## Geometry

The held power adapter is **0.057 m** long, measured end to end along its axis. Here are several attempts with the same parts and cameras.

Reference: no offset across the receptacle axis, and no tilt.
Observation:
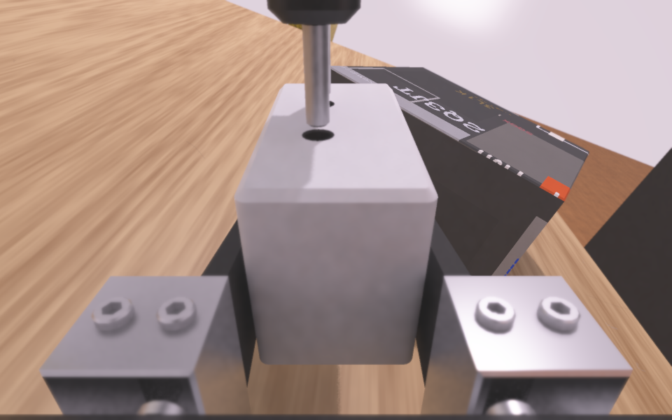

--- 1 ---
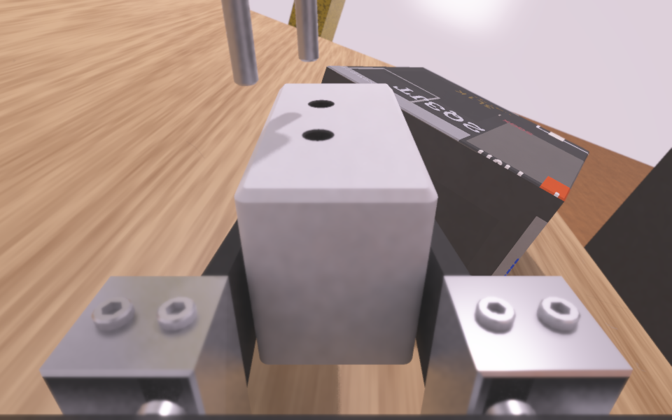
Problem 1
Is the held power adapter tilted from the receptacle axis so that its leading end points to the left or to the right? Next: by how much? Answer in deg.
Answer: Right, 1°
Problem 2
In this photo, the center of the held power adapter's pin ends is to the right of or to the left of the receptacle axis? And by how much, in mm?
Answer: Left, 7.5 mm
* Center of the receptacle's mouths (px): (319, 117)
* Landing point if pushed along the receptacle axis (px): (283, 117)
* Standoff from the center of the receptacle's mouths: 9.5 mm

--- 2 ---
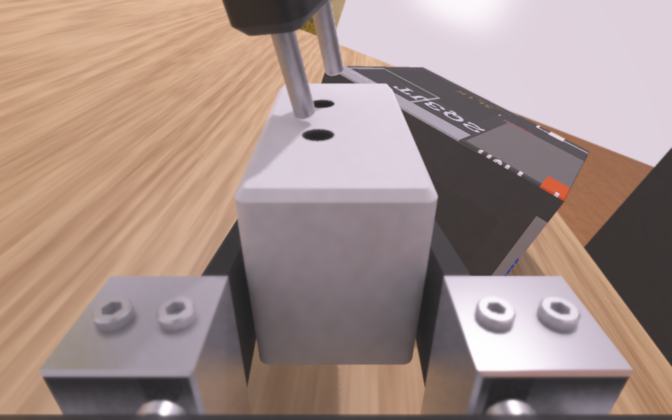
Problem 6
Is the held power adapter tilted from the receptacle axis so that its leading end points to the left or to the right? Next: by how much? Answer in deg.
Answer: Right, 12°
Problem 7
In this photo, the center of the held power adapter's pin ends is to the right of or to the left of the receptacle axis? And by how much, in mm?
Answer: Right, 0.4 mm
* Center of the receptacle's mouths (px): (319, 117)
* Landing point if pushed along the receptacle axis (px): (321, 108)
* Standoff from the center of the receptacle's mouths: 3.5 mm

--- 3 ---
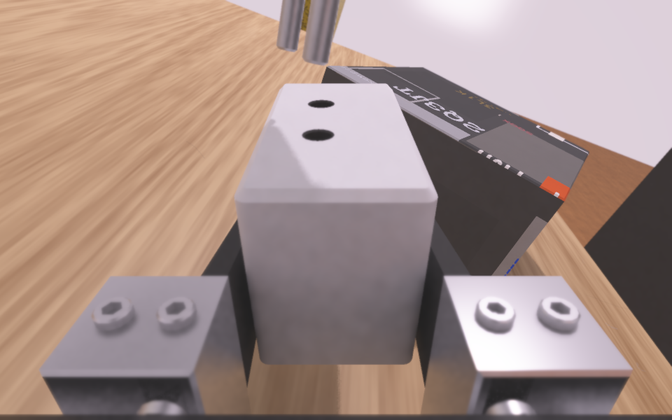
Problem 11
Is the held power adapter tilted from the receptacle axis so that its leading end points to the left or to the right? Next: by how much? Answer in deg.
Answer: Left, 12°
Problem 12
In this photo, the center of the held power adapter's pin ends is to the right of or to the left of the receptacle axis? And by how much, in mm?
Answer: Left, 3.7 mm
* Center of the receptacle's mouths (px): (319, 117)
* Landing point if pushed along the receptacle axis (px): (302, 123)
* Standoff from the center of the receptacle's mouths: 12.9 mm

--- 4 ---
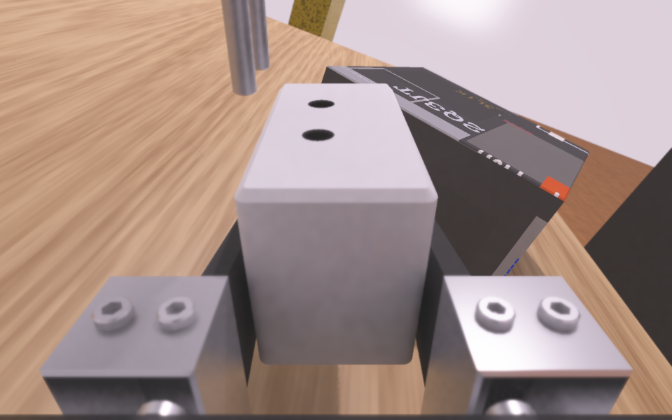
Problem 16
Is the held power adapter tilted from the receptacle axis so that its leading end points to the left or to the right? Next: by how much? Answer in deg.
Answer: 0°
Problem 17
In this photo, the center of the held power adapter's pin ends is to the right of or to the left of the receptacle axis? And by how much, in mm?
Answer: Left, 13.0 mm
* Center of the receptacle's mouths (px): (319, 117)
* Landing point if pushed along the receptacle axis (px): (257, 115)
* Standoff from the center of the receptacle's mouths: 7.5 mm

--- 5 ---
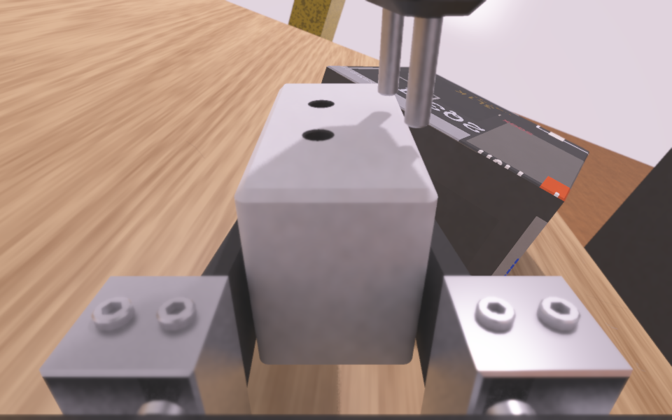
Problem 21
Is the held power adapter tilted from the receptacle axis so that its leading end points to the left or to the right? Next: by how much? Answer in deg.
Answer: 0°
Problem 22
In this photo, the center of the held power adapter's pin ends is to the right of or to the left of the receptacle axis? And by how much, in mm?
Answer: Right, 16.2 mm
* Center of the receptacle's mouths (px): (319, 117)
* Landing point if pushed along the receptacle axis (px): (398, 125)
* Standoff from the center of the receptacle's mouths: 3.6 mm

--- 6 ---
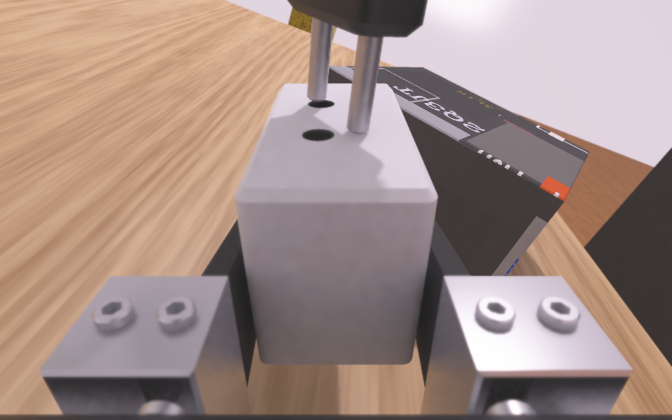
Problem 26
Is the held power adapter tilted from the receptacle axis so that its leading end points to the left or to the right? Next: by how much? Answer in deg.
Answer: Left, 6°
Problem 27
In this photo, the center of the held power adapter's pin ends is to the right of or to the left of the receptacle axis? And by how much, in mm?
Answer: Right, 3.2 mm
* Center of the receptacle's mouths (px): (319, 117)
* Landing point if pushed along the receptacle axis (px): (335, 117)
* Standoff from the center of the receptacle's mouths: 0.8 mm

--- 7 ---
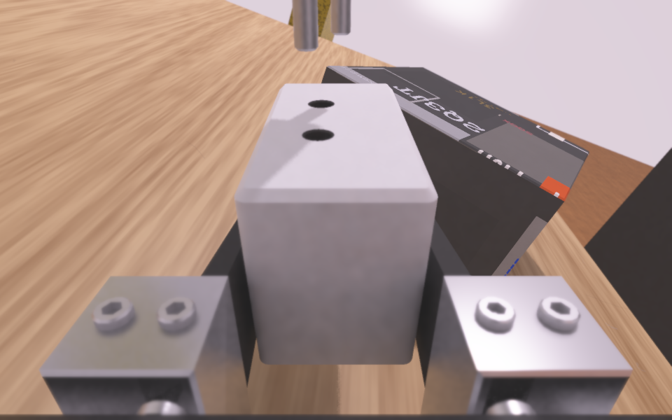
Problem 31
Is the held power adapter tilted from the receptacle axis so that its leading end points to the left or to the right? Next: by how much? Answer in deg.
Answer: 0°
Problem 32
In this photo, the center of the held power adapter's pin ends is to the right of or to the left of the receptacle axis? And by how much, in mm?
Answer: Right, 1.4 mm
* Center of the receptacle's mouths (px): (319, 117)
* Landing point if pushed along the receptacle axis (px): (326, 109)
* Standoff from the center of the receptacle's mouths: 14.0 mm
